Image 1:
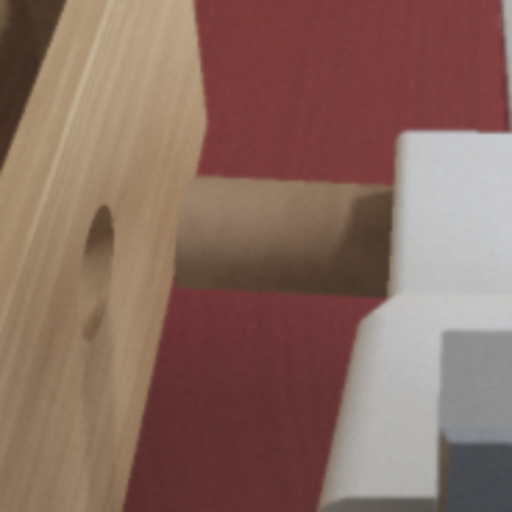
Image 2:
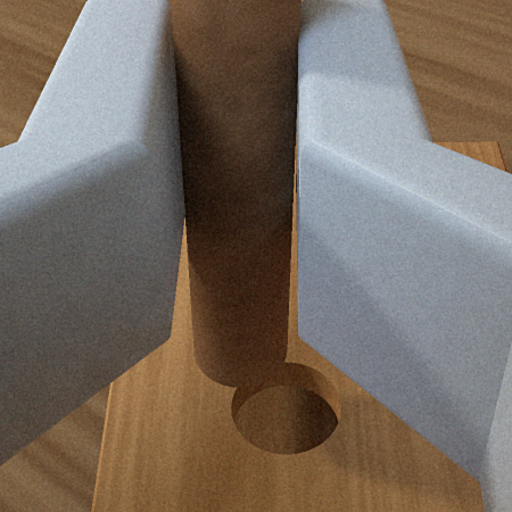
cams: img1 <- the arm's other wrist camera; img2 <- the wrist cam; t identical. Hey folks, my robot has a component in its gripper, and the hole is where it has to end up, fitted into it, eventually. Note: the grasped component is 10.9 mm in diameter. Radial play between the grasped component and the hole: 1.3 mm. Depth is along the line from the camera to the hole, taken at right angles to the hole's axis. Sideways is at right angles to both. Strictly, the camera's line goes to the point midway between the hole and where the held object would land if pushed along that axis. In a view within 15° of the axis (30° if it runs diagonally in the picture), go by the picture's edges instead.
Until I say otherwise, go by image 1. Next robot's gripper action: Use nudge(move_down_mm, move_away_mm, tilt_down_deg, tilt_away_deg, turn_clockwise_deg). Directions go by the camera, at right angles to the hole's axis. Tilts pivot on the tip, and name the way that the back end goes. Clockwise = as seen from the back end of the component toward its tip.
nudge(4.1, 3.6, -2, 0, 0)
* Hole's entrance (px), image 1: (97,271)
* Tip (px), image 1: (186,231)
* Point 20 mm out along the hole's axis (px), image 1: (285,274)
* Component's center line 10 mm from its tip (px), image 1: (281,235)
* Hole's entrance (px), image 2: (286,406)
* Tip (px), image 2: (240,348)
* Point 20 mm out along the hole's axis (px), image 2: (286,296)
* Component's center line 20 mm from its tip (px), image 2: (239,228)
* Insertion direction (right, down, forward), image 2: [0.00, 0.76, 0.65]
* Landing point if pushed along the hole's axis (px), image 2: (243,398)
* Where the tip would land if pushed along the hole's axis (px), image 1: (93,229)

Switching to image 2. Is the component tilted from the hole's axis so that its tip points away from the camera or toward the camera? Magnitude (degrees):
Away, 1°

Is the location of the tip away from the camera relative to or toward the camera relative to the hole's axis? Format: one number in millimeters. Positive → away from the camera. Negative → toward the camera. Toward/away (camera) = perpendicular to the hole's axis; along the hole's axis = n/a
1

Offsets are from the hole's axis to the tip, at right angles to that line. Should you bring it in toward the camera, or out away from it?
In toward the camera
